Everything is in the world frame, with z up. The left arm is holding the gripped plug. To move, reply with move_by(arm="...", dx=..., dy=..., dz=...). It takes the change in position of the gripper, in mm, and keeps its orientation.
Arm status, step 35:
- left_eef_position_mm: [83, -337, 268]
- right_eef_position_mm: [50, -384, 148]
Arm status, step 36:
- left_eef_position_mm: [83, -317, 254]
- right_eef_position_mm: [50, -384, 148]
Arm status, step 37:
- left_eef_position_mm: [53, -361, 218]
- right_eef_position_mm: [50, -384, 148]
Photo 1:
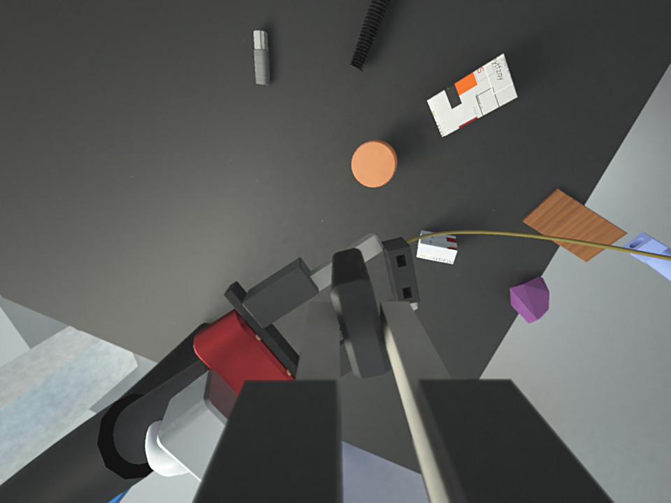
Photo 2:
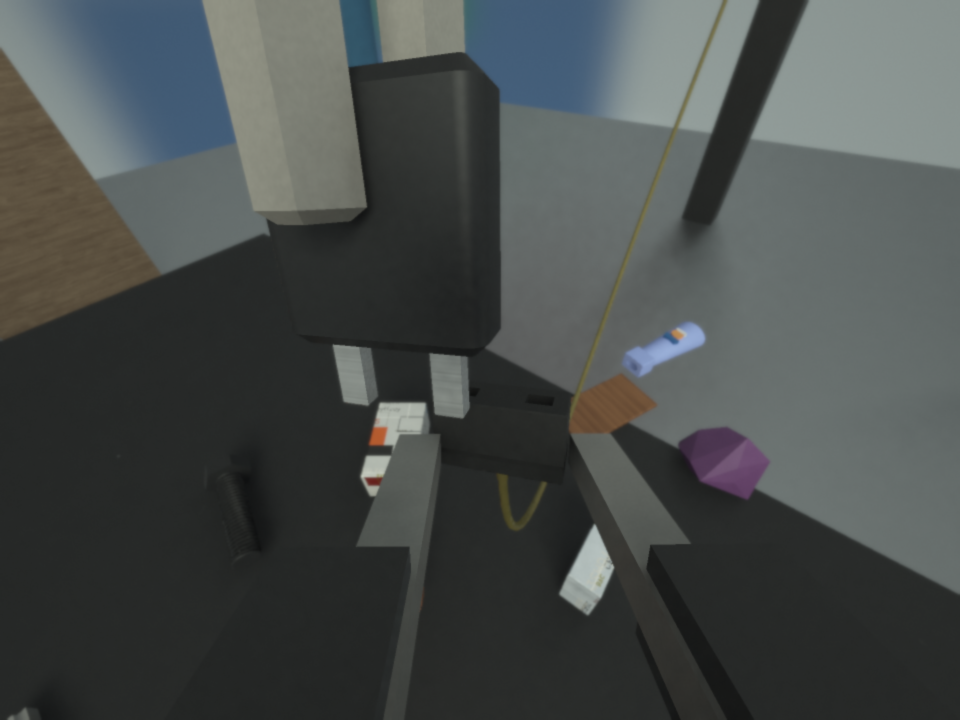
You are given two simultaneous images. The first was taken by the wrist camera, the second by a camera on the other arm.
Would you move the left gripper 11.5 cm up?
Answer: move_by(arm="left", dx=0, dy=0, dz=115)
